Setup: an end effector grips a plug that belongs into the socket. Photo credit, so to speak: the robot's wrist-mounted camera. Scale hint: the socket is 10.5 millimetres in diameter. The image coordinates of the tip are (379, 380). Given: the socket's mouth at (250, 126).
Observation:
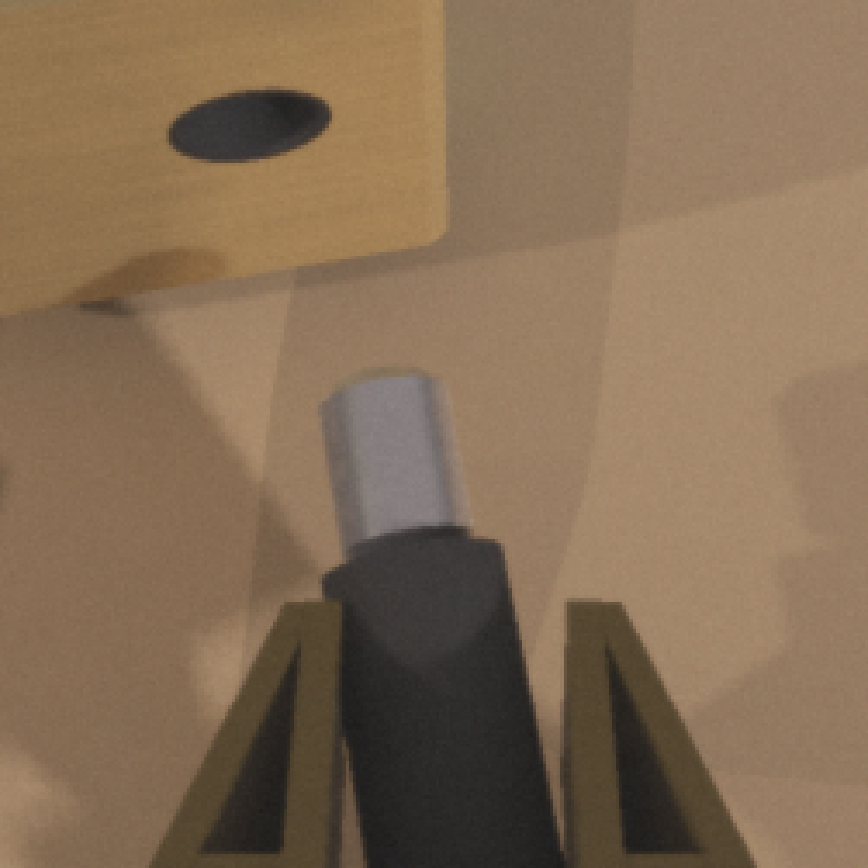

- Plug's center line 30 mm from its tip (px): (452, 795)
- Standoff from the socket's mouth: 16.9 mm
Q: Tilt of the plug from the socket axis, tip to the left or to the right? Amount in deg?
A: 0°
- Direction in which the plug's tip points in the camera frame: [-0.18, -0.88, 0.44]
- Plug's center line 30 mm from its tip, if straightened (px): (449, 796)
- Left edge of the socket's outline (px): (178, 138)
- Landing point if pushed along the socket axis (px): (344, 174)
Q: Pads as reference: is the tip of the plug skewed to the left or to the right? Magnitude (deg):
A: Left, 11°
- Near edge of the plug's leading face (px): (377, 366)
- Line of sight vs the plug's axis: 72°
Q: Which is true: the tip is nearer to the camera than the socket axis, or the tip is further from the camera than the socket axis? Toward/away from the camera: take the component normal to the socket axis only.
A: Further
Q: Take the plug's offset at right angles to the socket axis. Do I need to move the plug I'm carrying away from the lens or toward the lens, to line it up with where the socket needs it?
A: I need to move it toward the lens.
